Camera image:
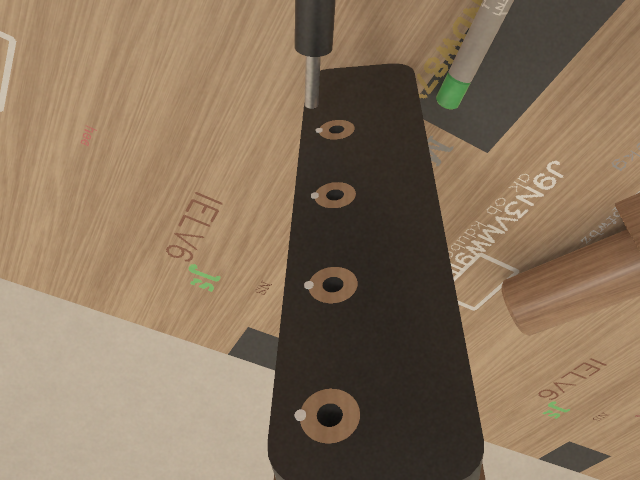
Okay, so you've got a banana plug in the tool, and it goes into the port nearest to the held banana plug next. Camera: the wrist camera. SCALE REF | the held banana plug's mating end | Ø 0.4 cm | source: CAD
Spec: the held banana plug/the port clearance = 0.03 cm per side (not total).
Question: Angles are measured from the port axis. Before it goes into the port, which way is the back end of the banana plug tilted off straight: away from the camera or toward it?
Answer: The back end is tilted 4° toward the camera.

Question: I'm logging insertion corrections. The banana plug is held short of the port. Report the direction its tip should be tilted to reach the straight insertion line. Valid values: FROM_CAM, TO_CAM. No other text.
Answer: TO_CAM

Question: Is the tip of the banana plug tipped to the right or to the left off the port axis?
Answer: Left

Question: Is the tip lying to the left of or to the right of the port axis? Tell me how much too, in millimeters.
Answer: Left, 6 mm

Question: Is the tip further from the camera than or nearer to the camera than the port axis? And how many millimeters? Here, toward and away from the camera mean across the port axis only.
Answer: Further, 3 mm

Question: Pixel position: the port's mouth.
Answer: [336, 129]

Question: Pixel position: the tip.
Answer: [311, 106]

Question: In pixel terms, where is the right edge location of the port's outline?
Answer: [344, 128]

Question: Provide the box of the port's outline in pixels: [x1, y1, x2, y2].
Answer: [328, 125, 344, 133]

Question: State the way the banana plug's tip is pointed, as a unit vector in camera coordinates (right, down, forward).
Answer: [-0.04, 0.69, 0.72]

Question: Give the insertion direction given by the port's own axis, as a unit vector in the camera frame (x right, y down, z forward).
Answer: [0.11, 0.73, 0.67]

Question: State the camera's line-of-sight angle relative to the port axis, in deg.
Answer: 58 degrees

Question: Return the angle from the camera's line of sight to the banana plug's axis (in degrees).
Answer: 57 degrees

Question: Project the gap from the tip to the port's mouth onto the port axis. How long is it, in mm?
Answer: 7 mm

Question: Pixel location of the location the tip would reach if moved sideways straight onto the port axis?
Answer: [334, 109]

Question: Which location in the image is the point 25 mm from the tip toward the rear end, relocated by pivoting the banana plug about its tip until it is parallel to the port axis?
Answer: [299, 19]

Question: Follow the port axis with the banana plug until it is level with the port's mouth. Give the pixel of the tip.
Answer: [313, 126]
